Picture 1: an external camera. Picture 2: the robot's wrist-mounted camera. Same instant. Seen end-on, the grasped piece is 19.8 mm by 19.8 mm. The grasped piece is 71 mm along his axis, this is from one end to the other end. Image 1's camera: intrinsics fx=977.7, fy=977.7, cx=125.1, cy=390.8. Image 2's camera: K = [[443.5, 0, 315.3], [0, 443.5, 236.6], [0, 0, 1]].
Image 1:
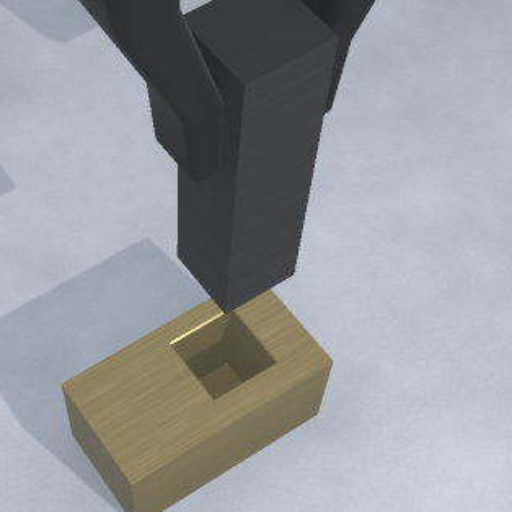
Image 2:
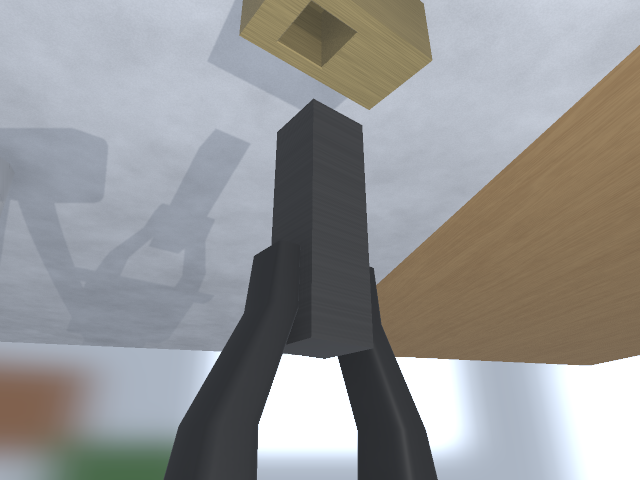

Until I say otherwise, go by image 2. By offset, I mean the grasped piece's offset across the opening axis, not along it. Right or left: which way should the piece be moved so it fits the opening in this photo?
left

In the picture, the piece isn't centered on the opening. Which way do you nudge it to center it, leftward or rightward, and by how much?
Leftward, 0.7 mm

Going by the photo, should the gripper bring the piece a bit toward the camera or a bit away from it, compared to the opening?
A bit away from the camera, 1.1 mm.
